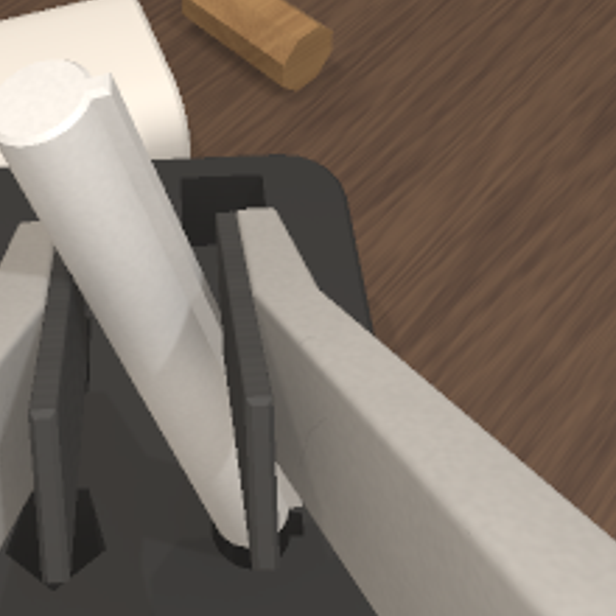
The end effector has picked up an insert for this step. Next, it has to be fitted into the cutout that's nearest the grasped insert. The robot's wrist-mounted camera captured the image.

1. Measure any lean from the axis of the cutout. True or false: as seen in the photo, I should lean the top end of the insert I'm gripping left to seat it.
False

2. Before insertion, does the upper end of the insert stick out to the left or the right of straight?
left
